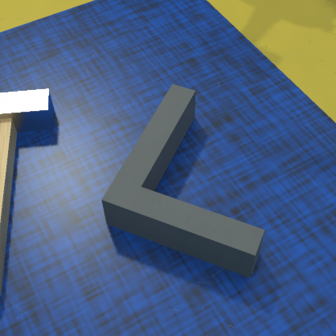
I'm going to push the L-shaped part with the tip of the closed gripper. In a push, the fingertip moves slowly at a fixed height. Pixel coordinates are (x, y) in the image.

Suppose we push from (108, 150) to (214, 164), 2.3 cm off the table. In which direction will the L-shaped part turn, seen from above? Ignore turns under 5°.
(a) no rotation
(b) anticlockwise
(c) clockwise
c
